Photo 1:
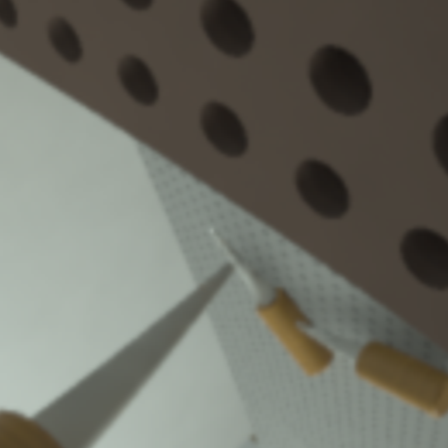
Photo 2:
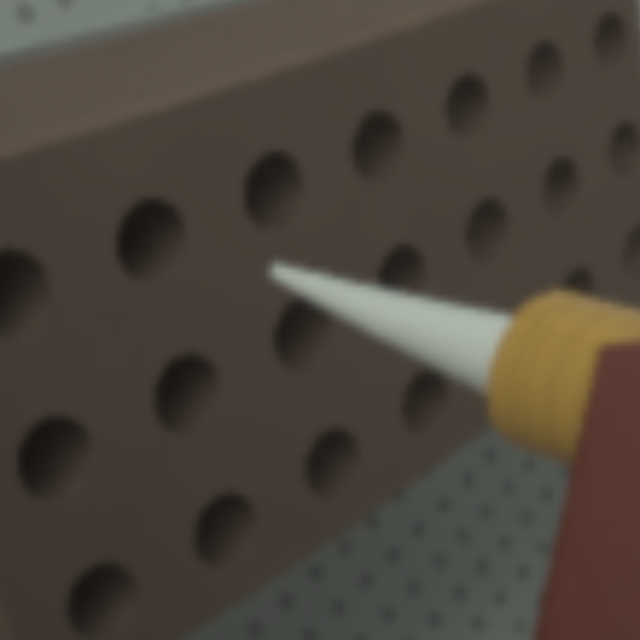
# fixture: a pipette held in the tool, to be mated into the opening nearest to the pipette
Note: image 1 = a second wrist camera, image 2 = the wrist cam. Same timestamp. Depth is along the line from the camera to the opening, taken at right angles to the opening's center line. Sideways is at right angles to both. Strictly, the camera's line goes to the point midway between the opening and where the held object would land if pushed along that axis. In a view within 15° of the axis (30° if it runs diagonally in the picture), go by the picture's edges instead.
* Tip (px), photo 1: (230, 267)
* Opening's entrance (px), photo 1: (321, 189)
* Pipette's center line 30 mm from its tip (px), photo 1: (101, 397)
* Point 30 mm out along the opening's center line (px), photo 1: (203, 292)
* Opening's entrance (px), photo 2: (152, 241)
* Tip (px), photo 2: (277, 272)
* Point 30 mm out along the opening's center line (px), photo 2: (315, 285)
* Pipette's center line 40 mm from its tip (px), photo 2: (531, 366)
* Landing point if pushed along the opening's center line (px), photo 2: (154, 239)
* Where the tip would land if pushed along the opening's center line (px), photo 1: (319, 189)

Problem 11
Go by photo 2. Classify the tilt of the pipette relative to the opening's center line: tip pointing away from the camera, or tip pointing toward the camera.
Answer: Away

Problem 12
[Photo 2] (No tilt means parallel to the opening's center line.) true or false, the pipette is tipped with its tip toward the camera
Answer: false

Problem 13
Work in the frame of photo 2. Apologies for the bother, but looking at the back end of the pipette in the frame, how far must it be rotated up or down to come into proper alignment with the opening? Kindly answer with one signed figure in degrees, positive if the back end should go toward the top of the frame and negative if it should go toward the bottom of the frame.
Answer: +5°

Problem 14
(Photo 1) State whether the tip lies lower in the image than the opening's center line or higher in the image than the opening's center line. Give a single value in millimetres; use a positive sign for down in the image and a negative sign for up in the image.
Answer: -0.3
